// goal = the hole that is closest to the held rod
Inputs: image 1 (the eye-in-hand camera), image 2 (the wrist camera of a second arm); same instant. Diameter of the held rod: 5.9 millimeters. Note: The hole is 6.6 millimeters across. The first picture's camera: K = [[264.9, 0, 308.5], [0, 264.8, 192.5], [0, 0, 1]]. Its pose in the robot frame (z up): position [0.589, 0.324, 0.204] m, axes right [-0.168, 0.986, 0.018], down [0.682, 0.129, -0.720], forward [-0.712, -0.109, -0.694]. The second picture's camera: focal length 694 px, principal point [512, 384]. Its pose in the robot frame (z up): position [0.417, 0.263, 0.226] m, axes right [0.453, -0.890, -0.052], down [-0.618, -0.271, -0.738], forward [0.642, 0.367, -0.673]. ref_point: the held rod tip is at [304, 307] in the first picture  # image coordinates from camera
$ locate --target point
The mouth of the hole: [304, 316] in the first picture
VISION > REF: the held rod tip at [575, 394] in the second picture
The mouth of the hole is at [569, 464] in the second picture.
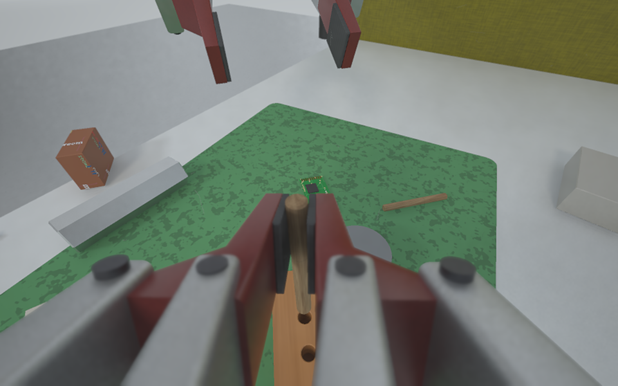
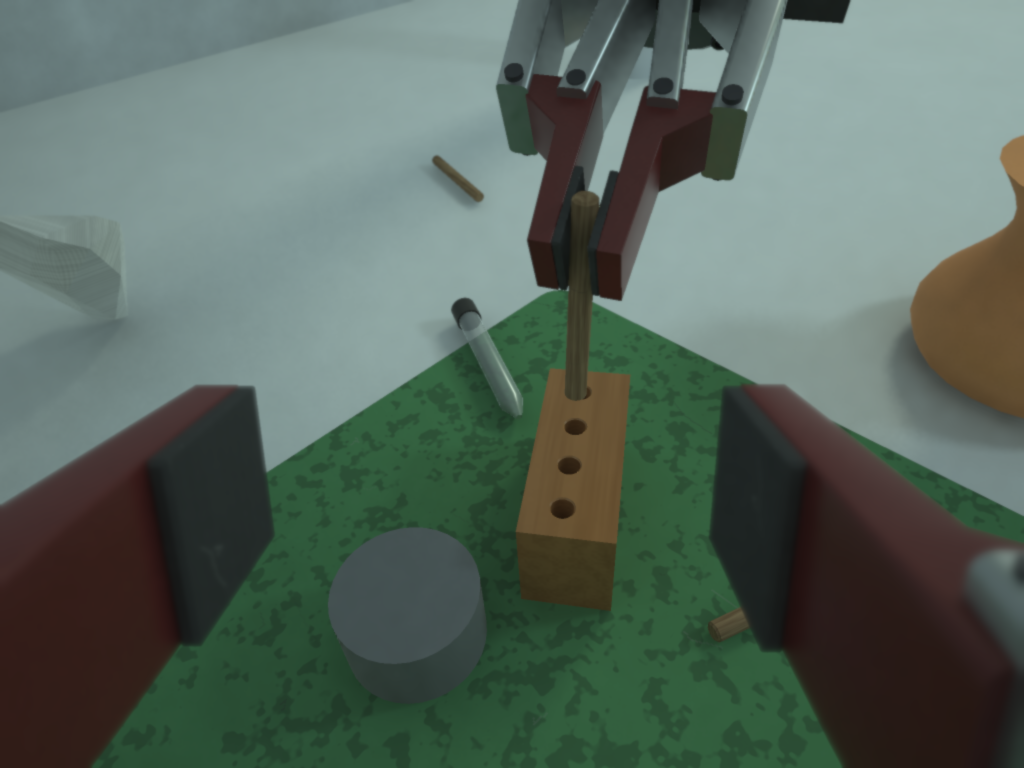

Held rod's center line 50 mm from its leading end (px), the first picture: [298, 226]
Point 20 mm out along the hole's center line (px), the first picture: [305, 298]
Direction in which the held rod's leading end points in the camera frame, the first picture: [0.02, 0.74, 0.67]
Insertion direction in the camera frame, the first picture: [-0.02, 0.72, 0.69]
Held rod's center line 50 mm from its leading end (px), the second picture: [583, 237]
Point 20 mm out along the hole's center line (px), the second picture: [569, 416]
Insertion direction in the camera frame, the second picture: [0.05, 0.74, 0.67]
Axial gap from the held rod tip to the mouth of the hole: 23.3 mm
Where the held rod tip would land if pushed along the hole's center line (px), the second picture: [574, 451]
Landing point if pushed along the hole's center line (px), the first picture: [303, 328]
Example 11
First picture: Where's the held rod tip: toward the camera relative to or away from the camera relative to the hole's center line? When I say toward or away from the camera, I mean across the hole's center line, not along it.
Toward
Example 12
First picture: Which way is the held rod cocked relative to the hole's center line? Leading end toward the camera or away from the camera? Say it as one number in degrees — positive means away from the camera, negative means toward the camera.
-2.1
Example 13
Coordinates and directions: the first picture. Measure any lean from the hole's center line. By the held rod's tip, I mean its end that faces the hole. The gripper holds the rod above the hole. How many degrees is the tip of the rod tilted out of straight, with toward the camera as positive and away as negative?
+2.1°
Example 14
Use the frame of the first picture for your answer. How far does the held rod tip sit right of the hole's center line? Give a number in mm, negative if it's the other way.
-0.4
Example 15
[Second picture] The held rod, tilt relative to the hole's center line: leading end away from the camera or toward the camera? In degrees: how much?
Away, 2.5°
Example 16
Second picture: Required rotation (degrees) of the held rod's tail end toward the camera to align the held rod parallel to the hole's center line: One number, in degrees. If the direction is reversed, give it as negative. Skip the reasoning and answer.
-2.5
